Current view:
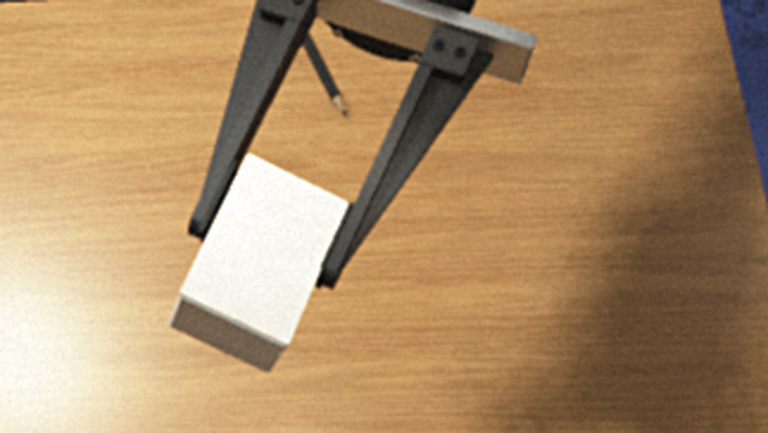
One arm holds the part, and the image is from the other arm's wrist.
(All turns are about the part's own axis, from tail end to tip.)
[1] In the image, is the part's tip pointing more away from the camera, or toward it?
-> toward

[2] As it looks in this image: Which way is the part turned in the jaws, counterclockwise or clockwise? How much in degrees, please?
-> clockwise, 14 degrees

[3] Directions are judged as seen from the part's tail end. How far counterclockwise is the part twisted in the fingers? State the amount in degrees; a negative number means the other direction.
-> +14

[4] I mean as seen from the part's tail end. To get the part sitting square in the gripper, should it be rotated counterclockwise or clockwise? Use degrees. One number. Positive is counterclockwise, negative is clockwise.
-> -14
